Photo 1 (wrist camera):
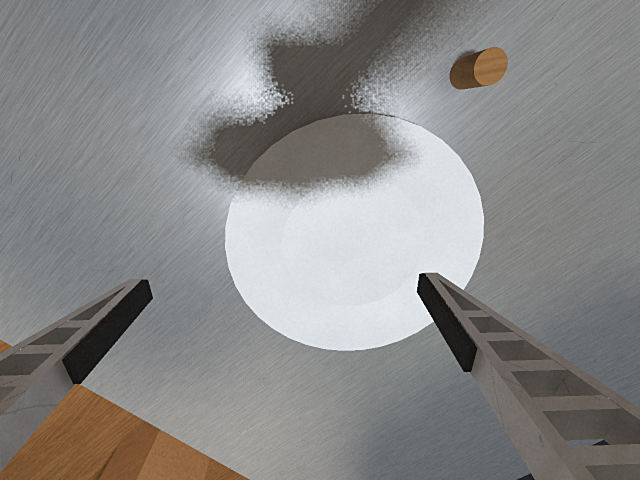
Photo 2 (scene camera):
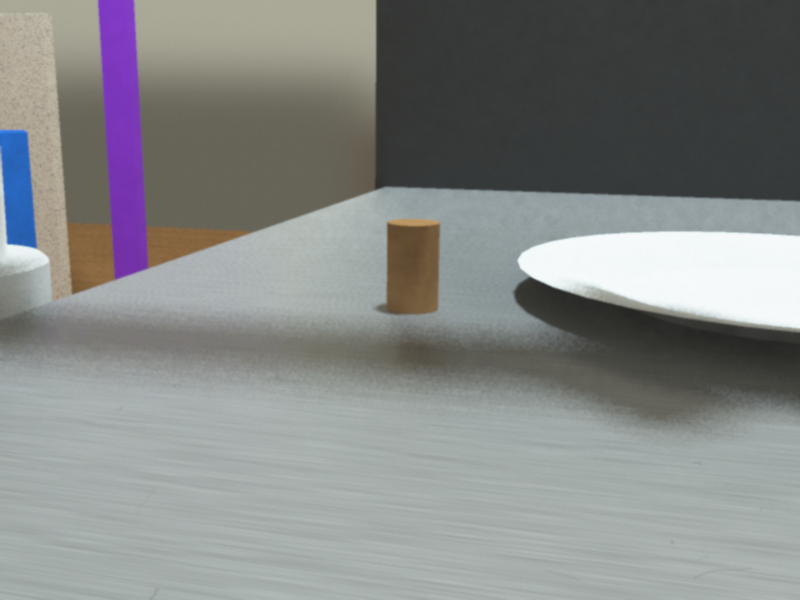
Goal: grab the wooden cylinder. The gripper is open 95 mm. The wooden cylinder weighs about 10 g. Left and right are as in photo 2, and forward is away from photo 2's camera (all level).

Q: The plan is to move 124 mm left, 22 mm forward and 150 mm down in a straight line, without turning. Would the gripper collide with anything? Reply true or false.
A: true
